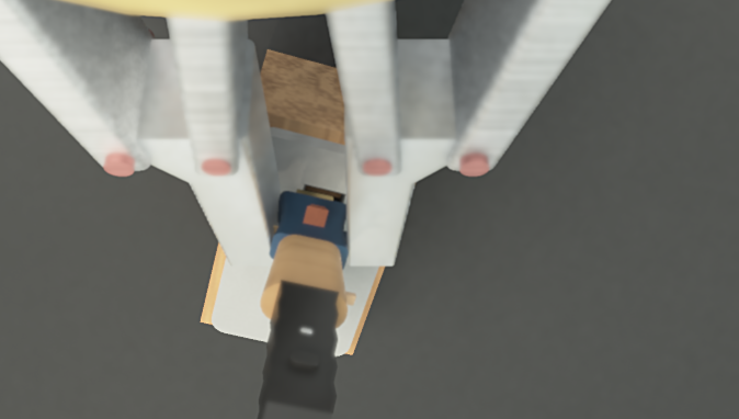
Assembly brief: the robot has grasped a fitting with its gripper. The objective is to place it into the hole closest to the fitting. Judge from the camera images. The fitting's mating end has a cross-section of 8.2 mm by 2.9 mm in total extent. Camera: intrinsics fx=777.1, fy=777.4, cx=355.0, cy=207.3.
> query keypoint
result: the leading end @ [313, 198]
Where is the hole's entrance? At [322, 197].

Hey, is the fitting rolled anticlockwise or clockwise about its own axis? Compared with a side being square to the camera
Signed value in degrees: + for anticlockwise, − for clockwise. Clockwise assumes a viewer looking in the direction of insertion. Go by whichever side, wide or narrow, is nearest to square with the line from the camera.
-8.6
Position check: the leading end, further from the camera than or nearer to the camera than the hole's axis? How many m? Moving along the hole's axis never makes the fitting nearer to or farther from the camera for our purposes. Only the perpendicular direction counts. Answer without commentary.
0.0008 m nearer
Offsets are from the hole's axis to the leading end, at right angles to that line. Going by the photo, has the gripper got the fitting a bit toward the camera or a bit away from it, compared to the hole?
A bit toward the camera, 0.8 mm.
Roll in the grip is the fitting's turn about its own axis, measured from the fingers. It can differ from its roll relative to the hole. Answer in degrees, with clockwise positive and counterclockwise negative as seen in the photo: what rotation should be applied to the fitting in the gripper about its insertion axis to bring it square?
-14.5°
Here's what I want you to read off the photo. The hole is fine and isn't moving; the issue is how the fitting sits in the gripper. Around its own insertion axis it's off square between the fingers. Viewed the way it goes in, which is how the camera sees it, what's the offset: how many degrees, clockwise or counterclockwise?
14.5 degrees clockwise
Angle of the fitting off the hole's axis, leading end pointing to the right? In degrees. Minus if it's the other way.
0.0
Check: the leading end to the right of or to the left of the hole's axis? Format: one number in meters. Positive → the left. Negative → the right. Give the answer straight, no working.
0.0021
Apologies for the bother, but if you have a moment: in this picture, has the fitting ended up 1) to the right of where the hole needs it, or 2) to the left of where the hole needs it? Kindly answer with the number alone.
2
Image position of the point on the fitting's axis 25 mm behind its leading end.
[308, 260]
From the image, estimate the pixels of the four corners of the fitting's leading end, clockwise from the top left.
[297, 188], [332, 196], [329, 207], [295, 199]
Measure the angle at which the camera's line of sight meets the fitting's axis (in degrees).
29.3
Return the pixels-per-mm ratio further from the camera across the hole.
3.9
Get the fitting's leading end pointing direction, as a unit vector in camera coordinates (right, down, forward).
[0.00, -0.50, 0.87]
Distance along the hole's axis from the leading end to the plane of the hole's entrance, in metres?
0.0021 m
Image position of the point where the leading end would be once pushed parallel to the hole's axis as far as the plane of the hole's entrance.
[314, 193]
